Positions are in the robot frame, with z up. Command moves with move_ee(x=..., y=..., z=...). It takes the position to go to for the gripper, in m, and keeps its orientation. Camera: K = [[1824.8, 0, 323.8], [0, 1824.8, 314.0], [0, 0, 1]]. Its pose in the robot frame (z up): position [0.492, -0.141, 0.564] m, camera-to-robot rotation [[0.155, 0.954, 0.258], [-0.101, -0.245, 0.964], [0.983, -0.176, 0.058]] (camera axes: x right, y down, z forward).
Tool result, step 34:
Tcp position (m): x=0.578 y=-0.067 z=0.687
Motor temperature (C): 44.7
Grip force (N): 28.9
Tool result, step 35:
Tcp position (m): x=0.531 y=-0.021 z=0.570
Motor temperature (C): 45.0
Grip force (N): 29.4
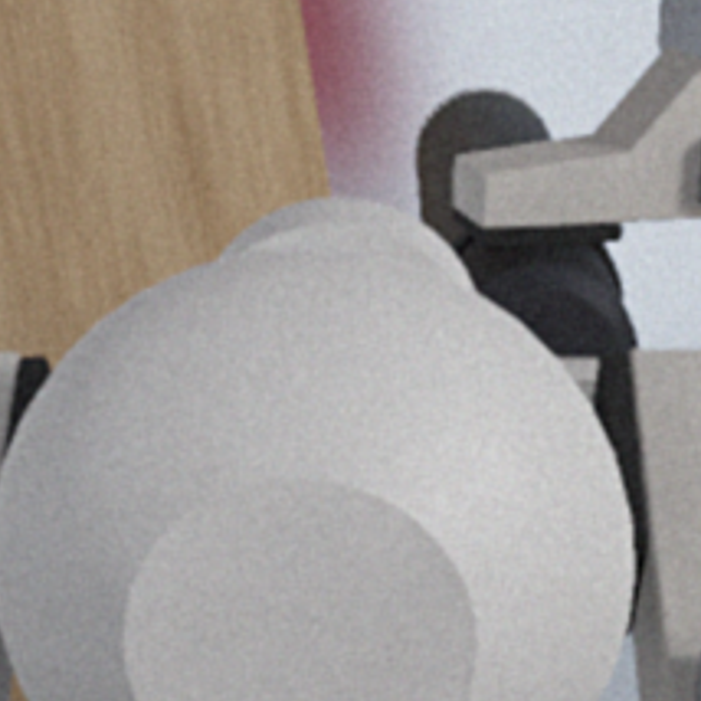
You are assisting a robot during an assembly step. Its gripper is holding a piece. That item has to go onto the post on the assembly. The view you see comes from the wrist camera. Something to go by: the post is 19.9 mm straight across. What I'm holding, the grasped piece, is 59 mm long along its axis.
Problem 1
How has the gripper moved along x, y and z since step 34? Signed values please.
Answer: x=-0.047 y=0.046 z=-0.117
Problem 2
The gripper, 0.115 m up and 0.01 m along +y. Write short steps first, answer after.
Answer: Now at x=0.531 y=-0.021 z=0.570
Move by x=0.000 y=0.010 z=0.115
x: 0.531 + 0.000 = 0.531
y: -0.021 + 0.010 = -0.011
z: 0.570 + 0.115 = 0.685
Final answer: move_ee(x=0.531, y=-0.011, z=0.685)
